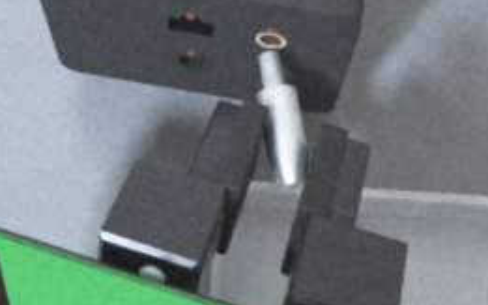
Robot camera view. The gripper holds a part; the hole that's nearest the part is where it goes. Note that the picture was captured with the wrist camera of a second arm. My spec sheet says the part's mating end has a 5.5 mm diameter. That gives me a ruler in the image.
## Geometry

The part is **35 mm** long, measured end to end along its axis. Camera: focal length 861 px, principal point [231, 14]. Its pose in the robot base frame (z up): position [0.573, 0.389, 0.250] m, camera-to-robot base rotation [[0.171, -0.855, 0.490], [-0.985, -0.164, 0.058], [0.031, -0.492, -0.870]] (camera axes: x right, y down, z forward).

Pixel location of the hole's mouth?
[270, 40]
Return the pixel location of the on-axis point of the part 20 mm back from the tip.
[282, 126]
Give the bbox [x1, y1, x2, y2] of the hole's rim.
[259, 34, 282, 46]
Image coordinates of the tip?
[268, 53]
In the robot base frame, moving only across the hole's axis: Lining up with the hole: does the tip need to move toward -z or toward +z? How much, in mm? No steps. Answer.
1 mm -z
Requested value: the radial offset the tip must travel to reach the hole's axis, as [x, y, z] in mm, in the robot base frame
[0.0, 0.0, -0.6]
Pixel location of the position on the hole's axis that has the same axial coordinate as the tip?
[268, 54]
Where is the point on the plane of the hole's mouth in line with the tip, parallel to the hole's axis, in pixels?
[271, 39]
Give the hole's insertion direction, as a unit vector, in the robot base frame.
[1.00, 0.00, 0.00]
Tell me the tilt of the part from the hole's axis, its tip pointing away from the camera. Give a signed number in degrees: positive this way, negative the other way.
-4
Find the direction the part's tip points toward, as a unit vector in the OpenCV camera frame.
[-0.15, -0.89, 0.43]
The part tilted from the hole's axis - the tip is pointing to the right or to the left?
left
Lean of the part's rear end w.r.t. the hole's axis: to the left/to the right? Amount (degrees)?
19 degrees right
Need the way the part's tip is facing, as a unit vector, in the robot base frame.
[0.94, 0.32, 0.06]
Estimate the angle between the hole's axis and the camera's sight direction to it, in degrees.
62
